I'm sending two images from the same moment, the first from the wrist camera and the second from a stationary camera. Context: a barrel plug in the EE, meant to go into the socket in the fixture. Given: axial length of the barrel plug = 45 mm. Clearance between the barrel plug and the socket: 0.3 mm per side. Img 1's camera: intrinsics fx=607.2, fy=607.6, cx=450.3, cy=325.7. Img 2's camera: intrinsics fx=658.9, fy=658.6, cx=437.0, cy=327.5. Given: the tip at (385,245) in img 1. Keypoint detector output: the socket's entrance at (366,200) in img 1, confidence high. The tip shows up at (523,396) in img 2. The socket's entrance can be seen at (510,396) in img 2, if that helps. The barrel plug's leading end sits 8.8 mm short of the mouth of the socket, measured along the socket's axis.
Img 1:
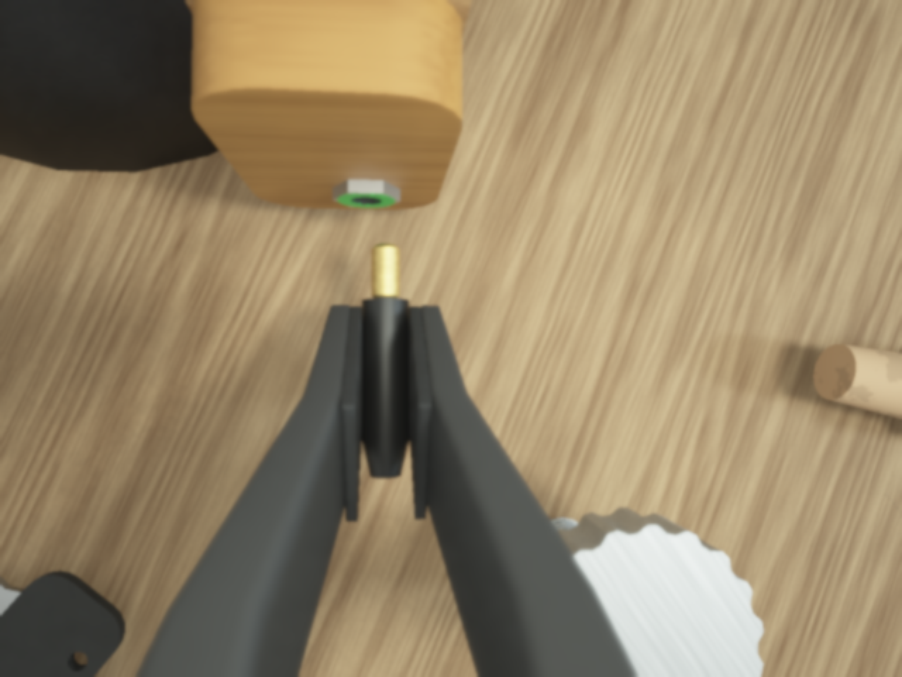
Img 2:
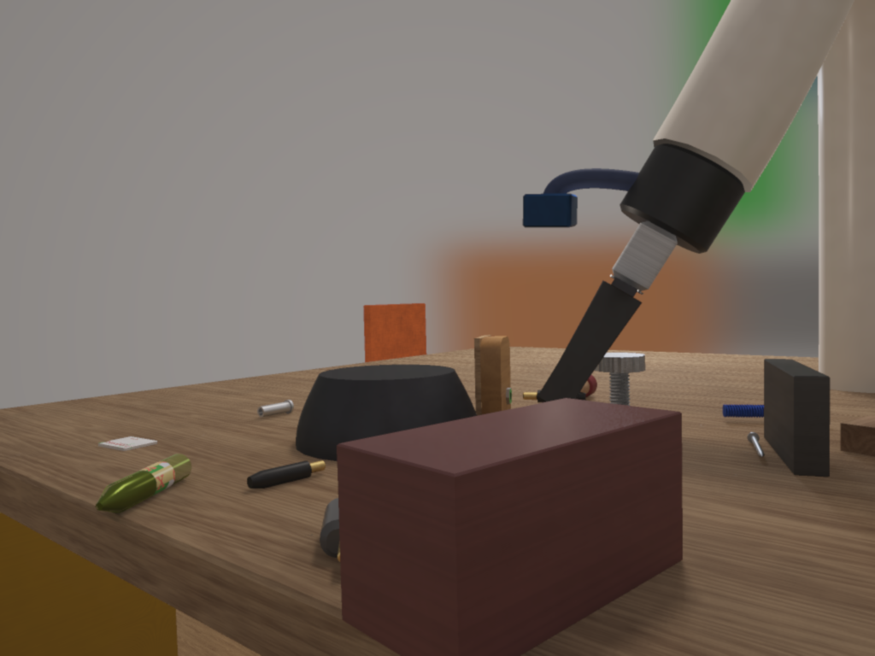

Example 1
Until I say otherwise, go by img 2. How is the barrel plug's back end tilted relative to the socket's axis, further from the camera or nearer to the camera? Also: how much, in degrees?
0 degrees
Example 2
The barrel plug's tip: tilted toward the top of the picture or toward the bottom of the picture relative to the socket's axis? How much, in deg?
0 degrees
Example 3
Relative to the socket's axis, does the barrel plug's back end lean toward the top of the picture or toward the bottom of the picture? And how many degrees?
0 degrees
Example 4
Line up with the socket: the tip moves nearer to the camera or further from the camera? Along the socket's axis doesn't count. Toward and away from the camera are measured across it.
nearer
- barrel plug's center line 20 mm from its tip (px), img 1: (385,345)
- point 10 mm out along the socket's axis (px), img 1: (366,250)
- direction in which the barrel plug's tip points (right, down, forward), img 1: [-0.01, -1.00, 0.05]
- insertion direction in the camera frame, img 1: [-0.01, -1.00, 0.05]
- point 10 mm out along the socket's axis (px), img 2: (524,396)
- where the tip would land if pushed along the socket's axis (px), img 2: (511,395)
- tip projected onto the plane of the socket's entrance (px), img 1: (385,201)
